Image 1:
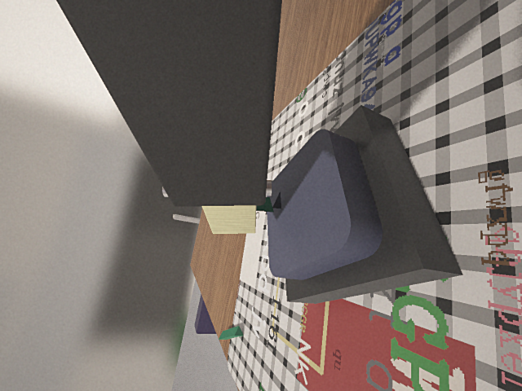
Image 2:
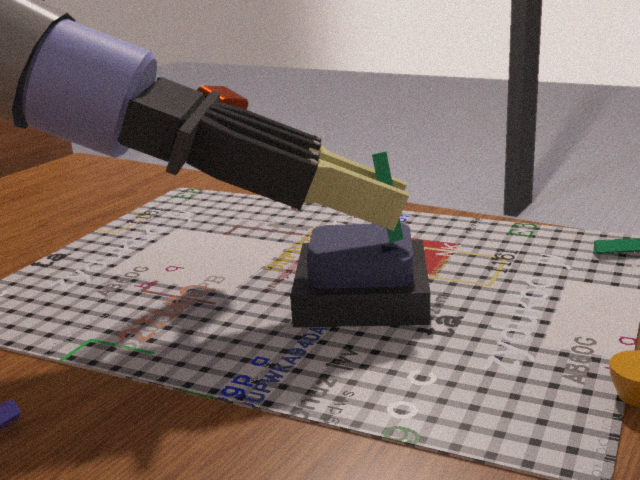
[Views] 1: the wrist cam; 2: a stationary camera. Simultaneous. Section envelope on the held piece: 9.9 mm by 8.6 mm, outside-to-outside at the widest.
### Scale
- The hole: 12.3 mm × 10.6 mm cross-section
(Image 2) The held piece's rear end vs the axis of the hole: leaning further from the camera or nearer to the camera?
Further
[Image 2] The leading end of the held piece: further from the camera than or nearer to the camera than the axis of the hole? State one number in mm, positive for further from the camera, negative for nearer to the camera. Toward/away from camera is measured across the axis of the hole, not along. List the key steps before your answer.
Image 2: tip at (394, 241), hole at (388, 248)
Image 1: tip at (268, 206), hole at (277, 202)
Let g be the gap along the axis, d the offset away from image 2's camera, and s the offset to the right in image 2
s ≈ 3.7 mm
In image 2 it looks 4.6 mm out along the axis: 0.92 g + 0.39 d = 4.6
In image 1 it looks 3.8 mm across the axis (down is positive): 0.82 d + 0.57 s = 3.8
Solving: g = 4.1 mm, d = 2.1 mm
So: 2.1
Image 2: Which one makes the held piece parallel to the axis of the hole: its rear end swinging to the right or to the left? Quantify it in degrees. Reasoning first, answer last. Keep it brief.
Tip at (394, 241)
50 mm back along its center line: (377, 157)
If it were straight, that would be at (392, 159)
The difference has a component of 14.8 px to the left
At about 1.75 px/mm, that's 14.8 / 1.75 = 8.5 mm
Its rear end leans asin(8.5 / 50) = 10° that way, so its tip points to the right
So: 10° right
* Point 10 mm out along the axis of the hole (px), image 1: (262, 198)
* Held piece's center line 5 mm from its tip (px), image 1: (262, 206)
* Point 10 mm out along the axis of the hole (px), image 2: (387, 233)
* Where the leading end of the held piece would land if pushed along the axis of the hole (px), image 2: (394, 247)
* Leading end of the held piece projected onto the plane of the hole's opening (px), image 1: (275, 208)
